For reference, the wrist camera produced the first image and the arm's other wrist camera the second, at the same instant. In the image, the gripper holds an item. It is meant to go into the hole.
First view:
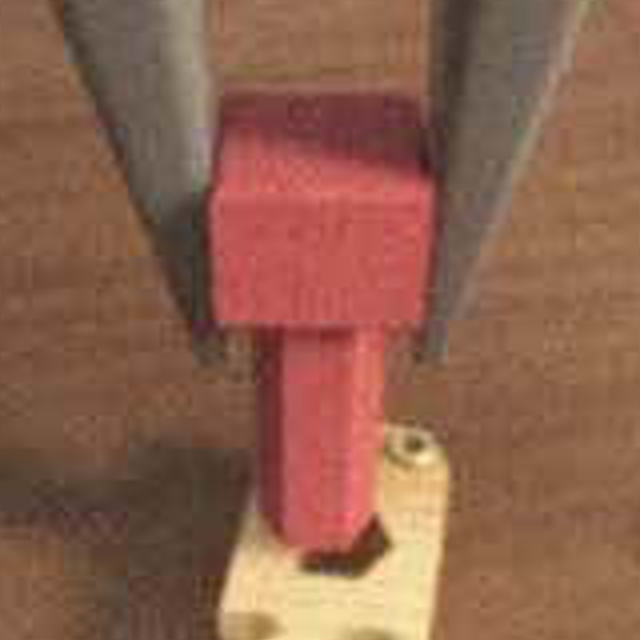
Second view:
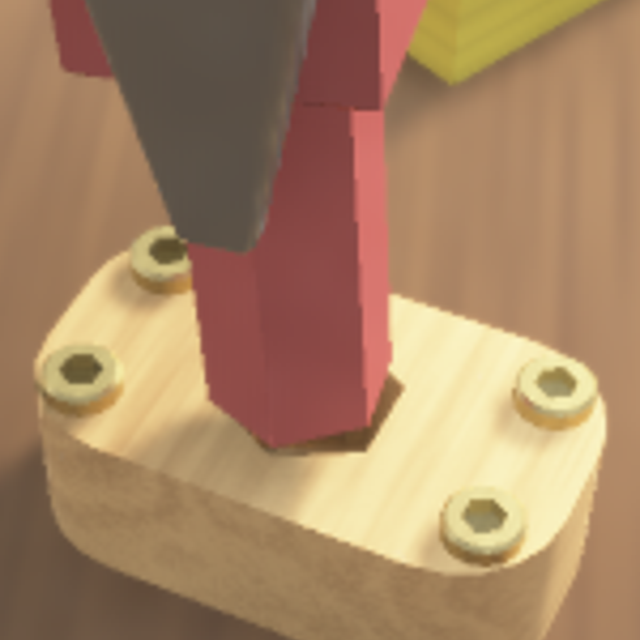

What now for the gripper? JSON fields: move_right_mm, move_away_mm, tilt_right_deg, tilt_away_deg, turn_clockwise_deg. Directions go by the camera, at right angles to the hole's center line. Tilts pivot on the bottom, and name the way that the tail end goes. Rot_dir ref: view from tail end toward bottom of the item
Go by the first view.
{"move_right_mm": 3.1, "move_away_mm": -0.1, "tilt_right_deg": -1, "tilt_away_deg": -5, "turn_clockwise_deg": 9}
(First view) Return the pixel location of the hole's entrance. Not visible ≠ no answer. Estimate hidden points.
x=338, y=539
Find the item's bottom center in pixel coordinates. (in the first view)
x=314, y=514
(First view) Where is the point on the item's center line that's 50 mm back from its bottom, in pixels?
x=320, y=150
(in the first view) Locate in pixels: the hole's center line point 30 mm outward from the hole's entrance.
x=341, y=366
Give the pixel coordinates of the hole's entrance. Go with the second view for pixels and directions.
x=311, y=393
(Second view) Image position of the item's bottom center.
x=300, y=380
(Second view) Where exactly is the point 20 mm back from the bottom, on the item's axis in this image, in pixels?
x=283, y=184
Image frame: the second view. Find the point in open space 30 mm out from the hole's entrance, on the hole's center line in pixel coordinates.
x=317, y=106
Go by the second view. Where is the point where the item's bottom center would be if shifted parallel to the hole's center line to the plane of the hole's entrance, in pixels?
x=299, y=419
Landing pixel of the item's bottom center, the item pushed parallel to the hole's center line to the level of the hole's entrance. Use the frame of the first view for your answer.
x=315, y=538
